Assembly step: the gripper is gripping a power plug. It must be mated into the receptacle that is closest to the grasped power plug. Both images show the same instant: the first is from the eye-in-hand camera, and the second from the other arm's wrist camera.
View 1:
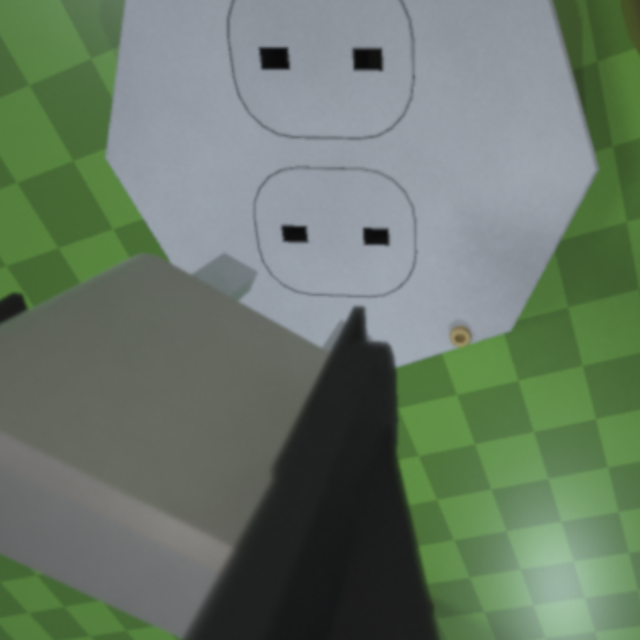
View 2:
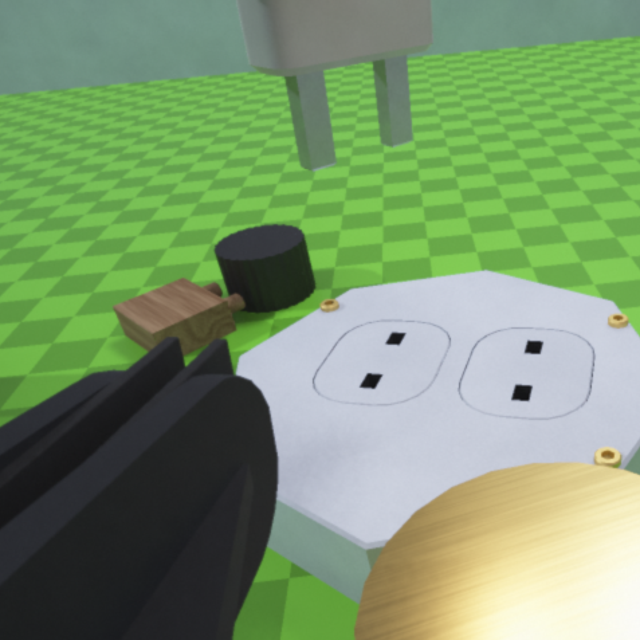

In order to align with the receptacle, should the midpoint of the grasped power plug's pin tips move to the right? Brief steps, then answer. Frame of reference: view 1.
Leading end at (296, 304), receptacle at (335, 235)
Gap along the axis ≈ 59.4 mm
Pushed straight in, it lands at (365, 212)
Its miss has a component of 32.0 px to the right
Scale that way ≈ 3.76 px/mm
Offset = 32.0 / 3.76 = 8.5 mm
Answer: no
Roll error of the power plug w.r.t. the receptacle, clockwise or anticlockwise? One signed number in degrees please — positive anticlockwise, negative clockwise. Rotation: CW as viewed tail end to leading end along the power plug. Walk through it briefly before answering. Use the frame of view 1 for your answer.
Across its leading end, its midline runs from (221, 261) to (368, 345)
Matched to the receptacle, that would run from (217, 300) to (377, 308)
So it's rolled about 30° clockwise
Answer: -30
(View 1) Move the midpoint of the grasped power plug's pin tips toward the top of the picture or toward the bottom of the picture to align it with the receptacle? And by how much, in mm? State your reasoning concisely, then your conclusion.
Leading end at (296, 304), receptacle at (335, 235)
Gap along the axis ≈ 59.4 mm
Pushed straight in, it lands at (365, 212)
Its miss has a component of 24.3 px toward the top of the picture
Scale that way ≈ 3.78 px/mm
Offset = 24.3 / 3.78 = 6.4 mm
Answer: 6.4 mm down
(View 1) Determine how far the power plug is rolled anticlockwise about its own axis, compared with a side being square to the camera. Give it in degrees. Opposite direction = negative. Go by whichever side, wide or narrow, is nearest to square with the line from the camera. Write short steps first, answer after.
Across its leading end, its midline runs from (221, 261) to (368, 345)
Square to the camera, that would run from (229, 246) to (358, 357)
So it's rolled about 13° anticlockwise
Answer: 13
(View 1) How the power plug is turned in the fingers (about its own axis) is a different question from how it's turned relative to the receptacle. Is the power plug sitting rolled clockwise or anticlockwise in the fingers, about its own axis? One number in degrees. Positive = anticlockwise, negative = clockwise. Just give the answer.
-30
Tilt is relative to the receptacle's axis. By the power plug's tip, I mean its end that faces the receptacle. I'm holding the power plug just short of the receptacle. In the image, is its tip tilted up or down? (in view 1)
Down
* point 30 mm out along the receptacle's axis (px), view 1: (302, 276)
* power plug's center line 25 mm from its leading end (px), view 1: (236, 371)
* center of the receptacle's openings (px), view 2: (384, 358)
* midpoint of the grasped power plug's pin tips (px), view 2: (359, 154)
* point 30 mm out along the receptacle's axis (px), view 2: (367, 261)
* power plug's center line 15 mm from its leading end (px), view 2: (350, 78)
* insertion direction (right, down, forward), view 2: [0.07, 0.79, 0.60]
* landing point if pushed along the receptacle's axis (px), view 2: (396, 377)
